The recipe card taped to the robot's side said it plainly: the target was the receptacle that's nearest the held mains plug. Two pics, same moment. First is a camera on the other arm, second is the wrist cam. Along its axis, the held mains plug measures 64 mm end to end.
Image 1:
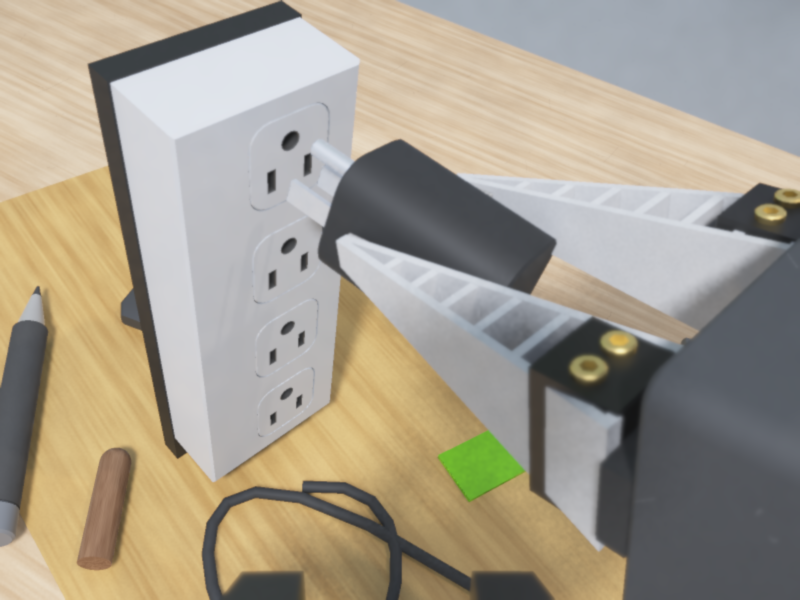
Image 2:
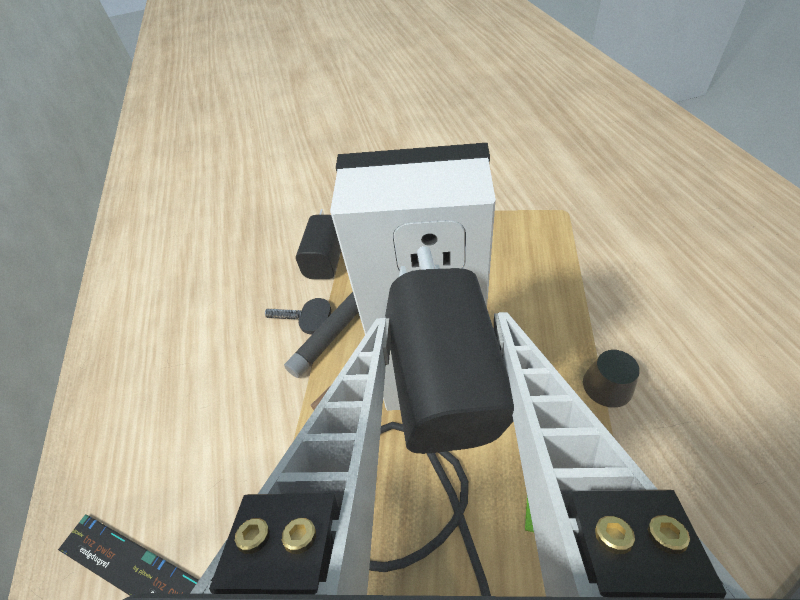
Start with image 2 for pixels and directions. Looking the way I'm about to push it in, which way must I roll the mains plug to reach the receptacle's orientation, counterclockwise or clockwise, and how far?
Counterclockwise, 13°.

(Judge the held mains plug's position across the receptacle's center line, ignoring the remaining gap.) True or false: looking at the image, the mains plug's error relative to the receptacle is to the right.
False

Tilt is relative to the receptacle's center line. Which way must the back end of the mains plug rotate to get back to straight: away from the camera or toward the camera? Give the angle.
Toward the camera, 4°

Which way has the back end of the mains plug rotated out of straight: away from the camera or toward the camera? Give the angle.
Away from the camera, 4°

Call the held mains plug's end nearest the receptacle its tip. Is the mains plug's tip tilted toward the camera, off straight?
Yes.

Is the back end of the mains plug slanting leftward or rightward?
It slants rightward.

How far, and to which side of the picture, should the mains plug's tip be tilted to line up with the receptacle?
10° to the right

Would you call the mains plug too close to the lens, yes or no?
Yes

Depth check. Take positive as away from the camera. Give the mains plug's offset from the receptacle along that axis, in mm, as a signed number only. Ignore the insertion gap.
-7

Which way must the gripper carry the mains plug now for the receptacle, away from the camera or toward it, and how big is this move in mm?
Away from the camera, 7 mm.
